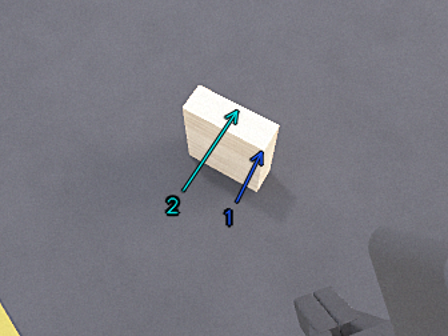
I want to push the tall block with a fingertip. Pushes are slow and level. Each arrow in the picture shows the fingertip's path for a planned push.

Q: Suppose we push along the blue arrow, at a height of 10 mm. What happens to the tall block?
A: It slides, and turns counterclockwise by about 50° (seen from above).
